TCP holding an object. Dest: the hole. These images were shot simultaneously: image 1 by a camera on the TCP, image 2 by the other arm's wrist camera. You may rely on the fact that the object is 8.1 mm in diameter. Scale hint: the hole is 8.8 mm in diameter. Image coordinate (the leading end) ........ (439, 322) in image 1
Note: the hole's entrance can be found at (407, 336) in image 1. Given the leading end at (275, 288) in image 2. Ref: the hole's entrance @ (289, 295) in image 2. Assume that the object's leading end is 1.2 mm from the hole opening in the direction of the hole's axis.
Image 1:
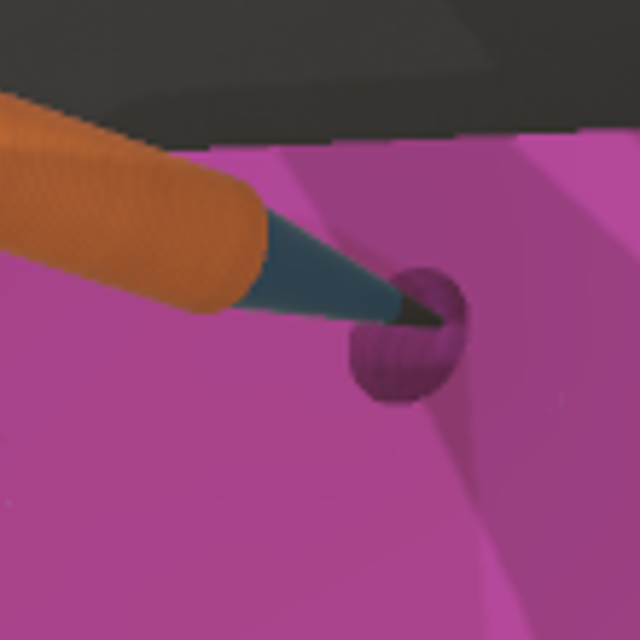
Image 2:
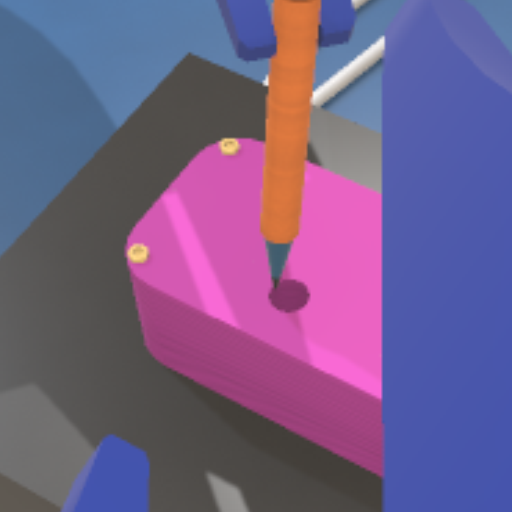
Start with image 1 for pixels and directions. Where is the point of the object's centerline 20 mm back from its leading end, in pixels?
(201, 240)

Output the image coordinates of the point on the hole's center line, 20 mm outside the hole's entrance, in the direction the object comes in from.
(190, 225)

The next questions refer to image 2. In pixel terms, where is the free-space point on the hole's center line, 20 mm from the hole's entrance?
(285, 237)

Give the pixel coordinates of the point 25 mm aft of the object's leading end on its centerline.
(281, 208)

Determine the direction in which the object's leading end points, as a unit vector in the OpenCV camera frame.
[-0.07, 0.62, 0.78]

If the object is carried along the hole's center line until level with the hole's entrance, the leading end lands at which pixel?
(275, 291)

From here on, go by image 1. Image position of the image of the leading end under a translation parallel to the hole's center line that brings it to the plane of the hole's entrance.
(452, 329)

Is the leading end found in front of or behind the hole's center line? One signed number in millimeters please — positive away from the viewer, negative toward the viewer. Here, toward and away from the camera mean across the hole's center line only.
-2.7

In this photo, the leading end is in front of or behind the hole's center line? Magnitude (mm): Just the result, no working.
2.7 mm in front

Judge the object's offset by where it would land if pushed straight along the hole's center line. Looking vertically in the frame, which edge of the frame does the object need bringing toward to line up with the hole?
The bottom edge

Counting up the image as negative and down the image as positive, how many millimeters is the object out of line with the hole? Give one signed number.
-1.6 mm

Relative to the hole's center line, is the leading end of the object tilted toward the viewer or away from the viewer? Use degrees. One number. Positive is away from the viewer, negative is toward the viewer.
-1

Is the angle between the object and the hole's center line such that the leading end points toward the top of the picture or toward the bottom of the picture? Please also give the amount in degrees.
6 degrees up

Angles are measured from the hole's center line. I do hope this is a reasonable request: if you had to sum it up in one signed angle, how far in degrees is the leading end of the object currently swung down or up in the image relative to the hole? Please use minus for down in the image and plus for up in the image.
+6°
